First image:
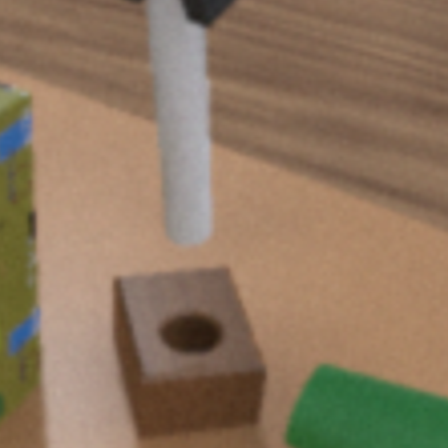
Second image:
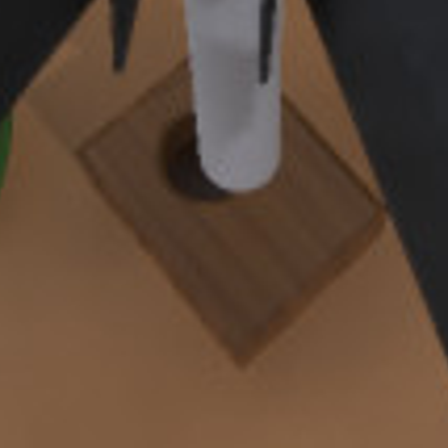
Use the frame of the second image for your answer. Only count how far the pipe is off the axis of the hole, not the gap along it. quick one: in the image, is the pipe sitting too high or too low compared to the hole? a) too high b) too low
b
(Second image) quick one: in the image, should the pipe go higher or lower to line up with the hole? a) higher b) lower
a
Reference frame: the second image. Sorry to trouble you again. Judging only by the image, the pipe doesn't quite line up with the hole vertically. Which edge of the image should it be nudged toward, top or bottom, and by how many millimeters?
Top, 6 mm
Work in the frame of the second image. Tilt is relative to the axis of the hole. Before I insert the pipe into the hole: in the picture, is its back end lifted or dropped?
Lifted
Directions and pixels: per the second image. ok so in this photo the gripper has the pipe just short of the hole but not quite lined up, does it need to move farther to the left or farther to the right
farther to the left
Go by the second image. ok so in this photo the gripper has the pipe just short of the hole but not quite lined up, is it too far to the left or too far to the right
too far to the right
